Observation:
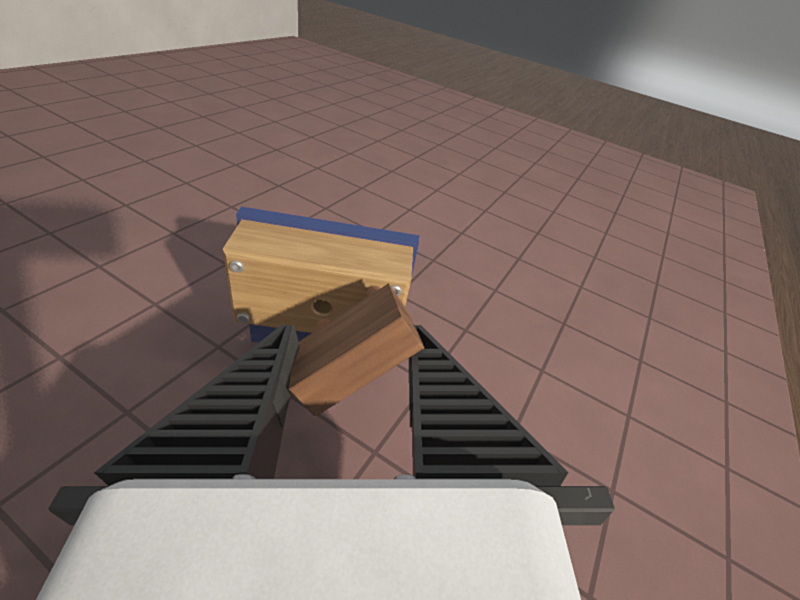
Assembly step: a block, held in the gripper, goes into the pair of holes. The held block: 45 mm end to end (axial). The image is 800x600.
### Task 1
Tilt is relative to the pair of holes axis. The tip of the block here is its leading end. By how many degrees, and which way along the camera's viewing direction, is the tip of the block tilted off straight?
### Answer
21.0° away from the camera

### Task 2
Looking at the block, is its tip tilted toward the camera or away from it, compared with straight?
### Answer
away

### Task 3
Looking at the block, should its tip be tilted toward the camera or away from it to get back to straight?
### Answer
toward

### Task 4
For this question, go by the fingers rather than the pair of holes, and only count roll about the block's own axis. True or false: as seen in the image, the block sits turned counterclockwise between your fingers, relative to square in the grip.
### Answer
True

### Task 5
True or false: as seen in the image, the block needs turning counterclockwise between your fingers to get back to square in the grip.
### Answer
False

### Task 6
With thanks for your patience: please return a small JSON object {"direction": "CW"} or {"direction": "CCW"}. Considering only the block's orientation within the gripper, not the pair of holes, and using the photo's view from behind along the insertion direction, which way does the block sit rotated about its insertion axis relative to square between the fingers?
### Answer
{"direction": "CCW"}

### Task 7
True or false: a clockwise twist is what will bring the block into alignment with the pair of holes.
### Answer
True

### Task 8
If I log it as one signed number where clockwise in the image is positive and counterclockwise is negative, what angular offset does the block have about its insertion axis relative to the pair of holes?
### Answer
-40.1°

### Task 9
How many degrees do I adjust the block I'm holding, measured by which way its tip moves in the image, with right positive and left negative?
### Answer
7.5°

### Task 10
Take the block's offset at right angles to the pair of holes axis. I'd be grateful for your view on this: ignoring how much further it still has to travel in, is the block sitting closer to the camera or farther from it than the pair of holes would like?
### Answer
closer
